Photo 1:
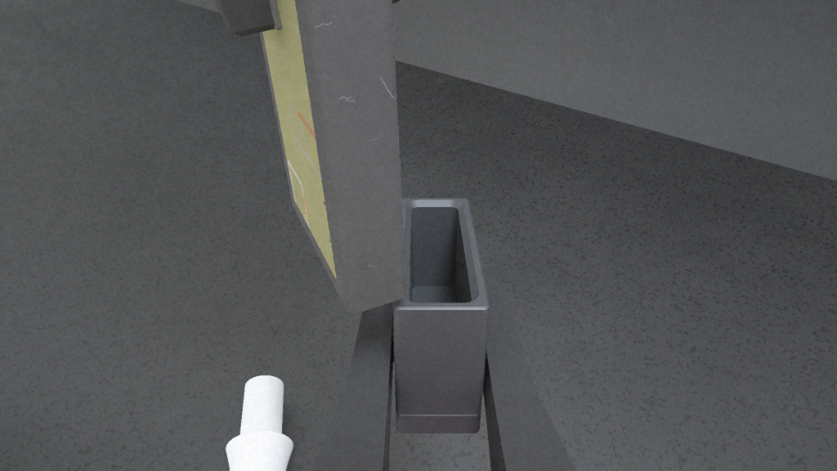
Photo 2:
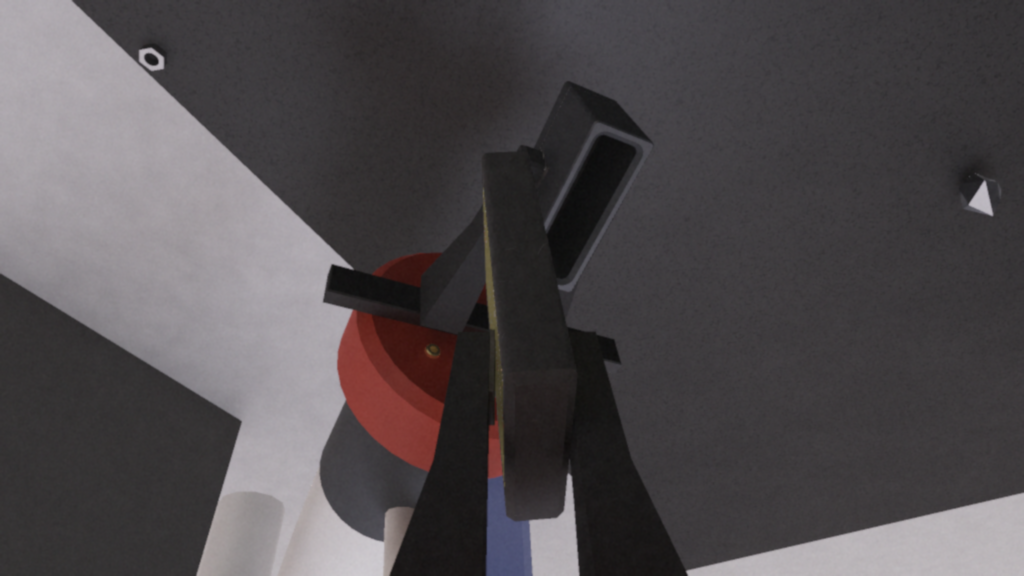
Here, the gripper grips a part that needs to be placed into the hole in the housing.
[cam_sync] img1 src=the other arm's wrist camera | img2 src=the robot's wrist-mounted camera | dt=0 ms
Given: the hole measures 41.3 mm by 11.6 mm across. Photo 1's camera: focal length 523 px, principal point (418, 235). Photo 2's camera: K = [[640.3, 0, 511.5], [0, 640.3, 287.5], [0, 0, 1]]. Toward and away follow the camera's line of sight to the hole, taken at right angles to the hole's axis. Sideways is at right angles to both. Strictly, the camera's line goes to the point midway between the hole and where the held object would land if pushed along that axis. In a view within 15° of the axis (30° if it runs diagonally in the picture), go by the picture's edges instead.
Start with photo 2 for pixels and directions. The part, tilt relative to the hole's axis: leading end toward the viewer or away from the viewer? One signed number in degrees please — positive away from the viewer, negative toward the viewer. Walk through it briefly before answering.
Leading end at (505, 222)
50 mm back along its center line: (526, 371)
If it were straight, that would be at (545, 351)
The difference has a component of 12.6 px away from the viewer
At about 3.98 px/mm, that's 12.6 / 3.98 = 3.2 mm
Its rear end leans asin(3.2 / 50) = 4° that way, so its leading end points toward the viewer
So: -4
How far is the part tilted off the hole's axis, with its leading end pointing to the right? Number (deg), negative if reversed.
6
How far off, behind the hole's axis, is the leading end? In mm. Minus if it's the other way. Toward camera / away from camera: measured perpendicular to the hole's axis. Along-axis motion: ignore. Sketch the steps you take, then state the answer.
Photo 2: leading end at (505, 222), hole at (582, 213)
Photo 1: leading end at (343, 248), hole at (437, 242)
Let g be the gap along the axis, d the offset away from photo 2's camera, and s the offset to the right in photo 2
s ≈ -18.8 mm
In photo 2 it looks -7.2 mm out along the axis: 0.53 g + 0.84 d + 0.09 s = -7.2
In photo 1 it looks -1.6 mm out along the axis: 0.87 g - 0.33 d + 0.36 s = -1.6
Solving: g = 2.8 mm, d = -8.3 mm
So: -8.3
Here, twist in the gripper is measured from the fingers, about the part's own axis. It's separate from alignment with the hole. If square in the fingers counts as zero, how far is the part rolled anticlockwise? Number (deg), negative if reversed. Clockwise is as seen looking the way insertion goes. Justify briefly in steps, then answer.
Across its leading end, its midline runs from (489, 223) to (521, 221)
Square in the fingers, that would run from (489, 223) to (521, 221)
So it's rolled about 0°
So: 0
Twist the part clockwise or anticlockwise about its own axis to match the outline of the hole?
Clockwise
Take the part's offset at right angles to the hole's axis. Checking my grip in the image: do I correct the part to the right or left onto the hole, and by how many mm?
Right, 18.8 mm
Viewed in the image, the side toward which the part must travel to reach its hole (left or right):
Right
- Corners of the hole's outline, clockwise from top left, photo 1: (411, 202), (457, 202), (472, 298), (408, 298)
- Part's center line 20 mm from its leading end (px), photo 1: (331, 158)
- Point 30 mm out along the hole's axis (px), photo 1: (439, 103)
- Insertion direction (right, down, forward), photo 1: [0.00, 0.88, 0.48]
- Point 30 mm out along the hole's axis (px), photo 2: (616, 277)
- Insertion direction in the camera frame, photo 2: [-0.16, -0.56, 0.81]
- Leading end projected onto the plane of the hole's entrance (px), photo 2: (503, 217)
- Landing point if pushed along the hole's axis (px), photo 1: (344, 261)
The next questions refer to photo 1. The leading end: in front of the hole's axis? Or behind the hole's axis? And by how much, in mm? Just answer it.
6.5 mm in front
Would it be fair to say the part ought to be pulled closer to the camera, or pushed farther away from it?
pushed
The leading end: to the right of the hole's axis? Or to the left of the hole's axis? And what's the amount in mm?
19.5 mm left
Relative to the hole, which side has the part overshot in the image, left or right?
Left
